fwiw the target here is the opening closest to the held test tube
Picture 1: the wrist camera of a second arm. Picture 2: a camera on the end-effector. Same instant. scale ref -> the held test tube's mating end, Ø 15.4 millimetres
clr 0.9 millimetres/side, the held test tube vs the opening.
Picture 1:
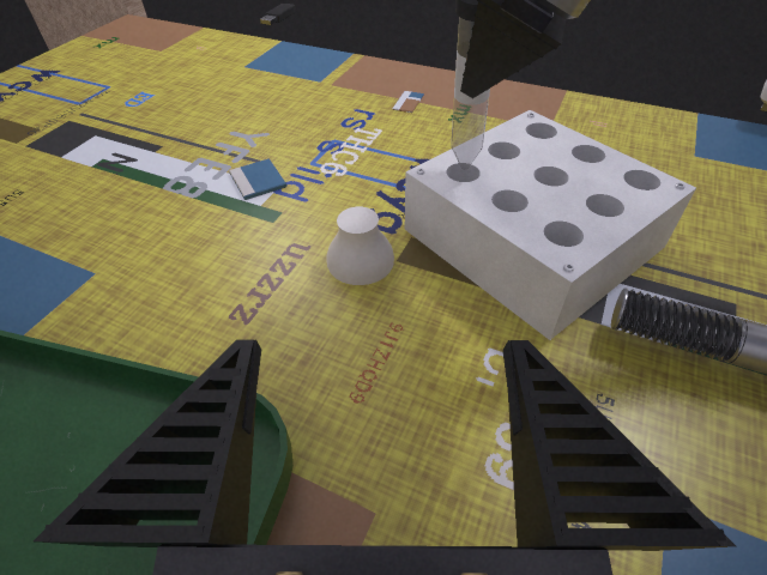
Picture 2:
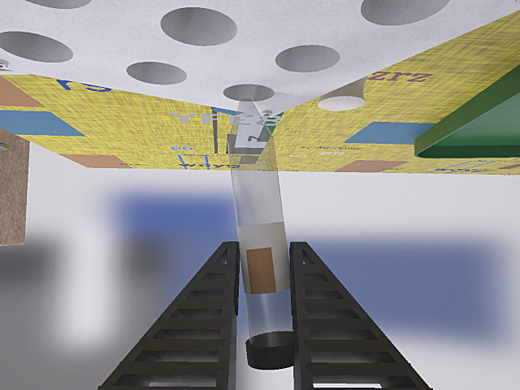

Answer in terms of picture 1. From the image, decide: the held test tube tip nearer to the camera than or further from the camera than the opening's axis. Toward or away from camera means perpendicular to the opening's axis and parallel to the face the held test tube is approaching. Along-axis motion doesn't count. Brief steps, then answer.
Picture 1: tip at (464, 167), opening at (463, 172)
Picture 2: tip at (245, 100), opening at (248, 93)
Let g be the gap along the axis, d the offset away from picture 1's camera, and s the offset to the right in picture 1
s ≈ 0.5 mm
In picture 1 it looks 2.6 mm out along the axis: 0.83 g + 0.56 d = 2.6
In picture 2 it looks -1.1 mm across the axis (right is positive): -0.98 d - 0.18 s = -1.1
Solving: g = 2.4 mm, d = 1.0 mm
Answer: Further

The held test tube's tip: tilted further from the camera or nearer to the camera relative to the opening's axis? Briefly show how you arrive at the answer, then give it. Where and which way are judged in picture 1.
If it were straight, the held test tube would be seen about 56° from end-on
It's seen about 49° from end-on
Its rear end leans 56 - 49 = 7° nearer to the camera, so its tip points further from the camera
Answer: Further

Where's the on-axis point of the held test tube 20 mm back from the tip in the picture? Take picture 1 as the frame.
(467, 134)

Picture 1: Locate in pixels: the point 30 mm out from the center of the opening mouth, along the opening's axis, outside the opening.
(469, 118)

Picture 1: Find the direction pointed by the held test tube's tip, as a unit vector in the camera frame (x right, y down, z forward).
[0.07, 0.60, 0.80]

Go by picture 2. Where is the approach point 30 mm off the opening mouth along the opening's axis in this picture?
(248, 182)

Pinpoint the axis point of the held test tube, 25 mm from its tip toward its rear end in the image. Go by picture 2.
(254, 174)

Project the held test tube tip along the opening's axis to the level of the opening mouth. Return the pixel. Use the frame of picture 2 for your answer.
(245, 93)

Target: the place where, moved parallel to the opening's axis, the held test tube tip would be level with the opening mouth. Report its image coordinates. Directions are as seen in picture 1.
(464, 171)
